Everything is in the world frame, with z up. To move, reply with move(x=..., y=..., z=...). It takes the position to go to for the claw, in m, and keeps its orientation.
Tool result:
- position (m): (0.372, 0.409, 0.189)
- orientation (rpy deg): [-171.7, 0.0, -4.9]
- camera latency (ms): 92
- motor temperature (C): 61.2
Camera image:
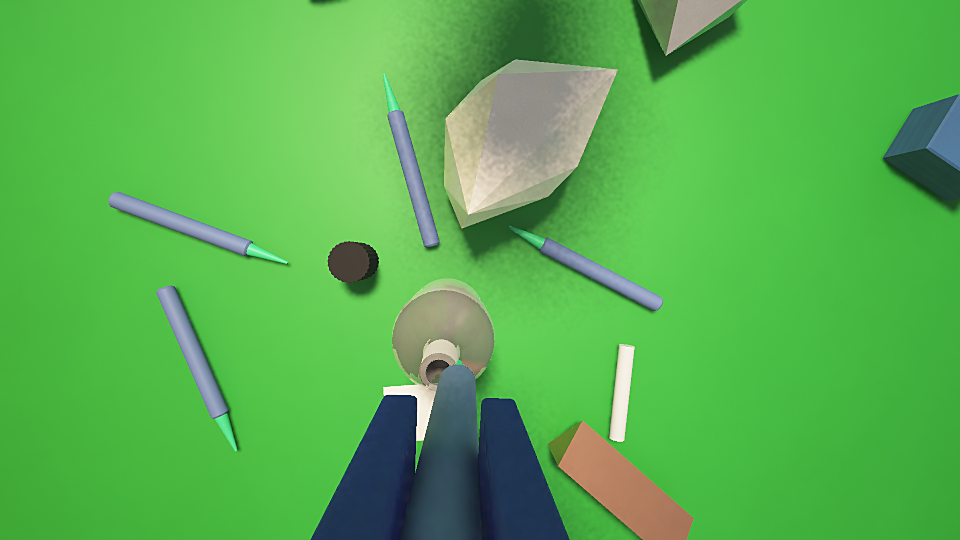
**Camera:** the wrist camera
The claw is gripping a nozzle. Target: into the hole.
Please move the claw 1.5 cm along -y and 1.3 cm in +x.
move(x=0.385, y=0.394, z=0.189)
